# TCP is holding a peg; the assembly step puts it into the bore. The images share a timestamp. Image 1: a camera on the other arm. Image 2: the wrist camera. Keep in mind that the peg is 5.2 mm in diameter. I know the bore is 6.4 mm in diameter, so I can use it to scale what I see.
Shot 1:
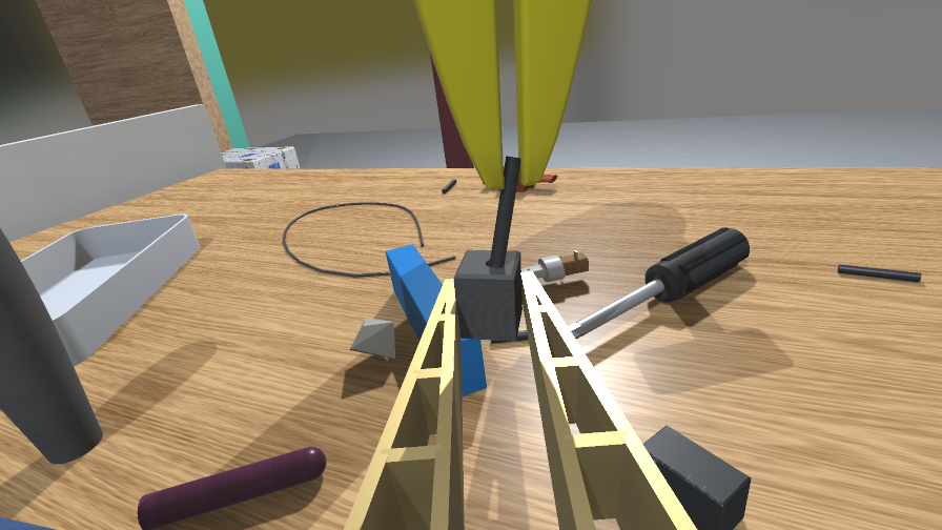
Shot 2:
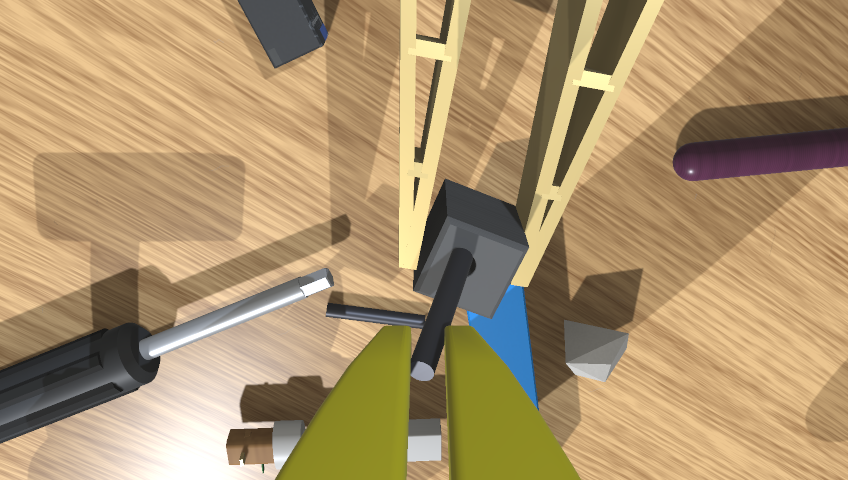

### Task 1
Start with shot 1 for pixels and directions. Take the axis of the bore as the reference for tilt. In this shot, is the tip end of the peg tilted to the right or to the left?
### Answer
It's tilted to the left.

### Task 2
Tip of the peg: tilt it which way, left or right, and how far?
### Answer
12° to the right

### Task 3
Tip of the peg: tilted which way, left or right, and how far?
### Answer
12° to the left

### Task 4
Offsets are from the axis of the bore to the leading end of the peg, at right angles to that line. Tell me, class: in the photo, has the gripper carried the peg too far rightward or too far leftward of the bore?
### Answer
It has carried it too far rightward.

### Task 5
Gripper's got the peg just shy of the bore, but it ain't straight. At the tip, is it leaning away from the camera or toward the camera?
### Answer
Toward

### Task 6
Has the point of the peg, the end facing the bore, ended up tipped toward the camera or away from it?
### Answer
Toward the camera

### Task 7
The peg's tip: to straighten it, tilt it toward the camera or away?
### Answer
Away, by 15°.

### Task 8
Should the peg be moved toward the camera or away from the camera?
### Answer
away from the camera

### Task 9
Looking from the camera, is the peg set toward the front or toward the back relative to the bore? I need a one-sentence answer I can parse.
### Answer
It is set toward the front.
